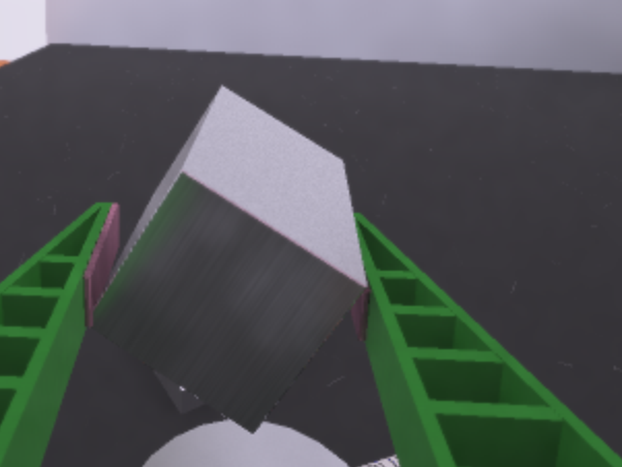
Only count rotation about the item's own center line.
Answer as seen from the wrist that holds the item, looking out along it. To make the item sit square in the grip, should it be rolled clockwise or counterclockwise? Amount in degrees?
Counterclockwise, 30°
